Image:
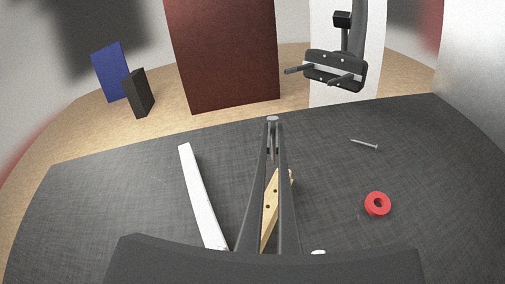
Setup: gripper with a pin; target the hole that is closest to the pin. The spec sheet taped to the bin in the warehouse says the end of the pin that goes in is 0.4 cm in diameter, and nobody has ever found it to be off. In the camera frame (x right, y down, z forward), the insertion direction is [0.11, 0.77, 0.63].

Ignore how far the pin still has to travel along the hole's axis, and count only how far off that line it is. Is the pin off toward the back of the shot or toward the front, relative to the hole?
Toward the front
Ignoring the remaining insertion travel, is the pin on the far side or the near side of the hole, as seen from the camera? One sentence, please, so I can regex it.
It is on the near side.
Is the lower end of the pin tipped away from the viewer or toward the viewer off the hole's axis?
toward
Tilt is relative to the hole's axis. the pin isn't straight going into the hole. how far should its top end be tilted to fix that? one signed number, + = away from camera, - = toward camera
-10°
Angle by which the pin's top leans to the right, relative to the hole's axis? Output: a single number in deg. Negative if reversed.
1
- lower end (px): x=273, y=164
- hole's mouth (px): x=275, y=190
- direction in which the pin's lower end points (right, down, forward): [0.08, 0.87, 0.49]
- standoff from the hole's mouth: 41.4 mm
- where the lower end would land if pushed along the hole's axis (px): x=274, y=192
